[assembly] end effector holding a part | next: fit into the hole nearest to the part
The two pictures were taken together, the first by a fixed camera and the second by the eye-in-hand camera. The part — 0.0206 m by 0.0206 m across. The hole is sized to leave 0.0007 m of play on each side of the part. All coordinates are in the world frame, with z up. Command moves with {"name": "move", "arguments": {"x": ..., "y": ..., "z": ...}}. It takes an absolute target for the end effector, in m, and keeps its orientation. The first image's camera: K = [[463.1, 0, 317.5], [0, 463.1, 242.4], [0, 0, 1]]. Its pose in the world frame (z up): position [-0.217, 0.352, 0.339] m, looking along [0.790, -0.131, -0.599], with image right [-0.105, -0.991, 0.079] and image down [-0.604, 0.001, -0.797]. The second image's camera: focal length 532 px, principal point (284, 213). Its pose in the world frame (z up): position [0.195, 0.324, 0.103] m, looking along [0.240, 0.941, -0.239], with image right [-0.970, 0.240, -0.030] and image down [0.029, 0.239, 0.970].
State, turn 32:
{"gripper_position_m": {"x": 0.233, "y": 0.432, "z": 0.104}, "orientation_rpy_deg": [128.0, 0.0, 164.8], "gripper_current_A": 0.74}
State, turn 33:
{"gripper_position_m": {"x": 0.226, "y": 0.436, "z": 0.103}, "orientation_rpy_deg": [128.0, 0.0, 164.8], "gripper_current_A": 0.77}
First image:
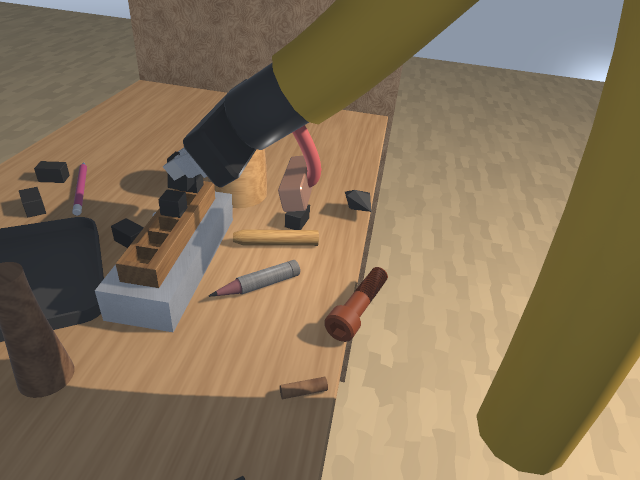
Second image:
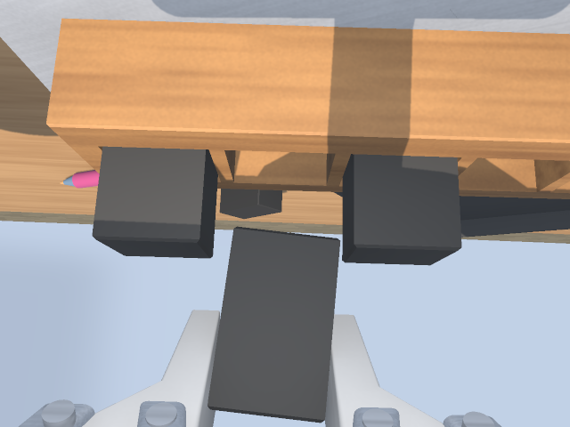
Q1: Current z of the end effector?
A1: 0.103 m
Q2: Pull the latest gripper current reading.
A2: 0.77 A
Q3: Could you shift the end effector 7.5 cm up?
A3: {"name": "move", "arguments": {"x": 0.226, "y": 0.436, "z": 0.178}}
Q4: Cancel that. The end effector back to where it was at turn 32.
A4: {"name": "move", "arguments": {"x": 0.233, "y": 0.432, "z": 0.104}}
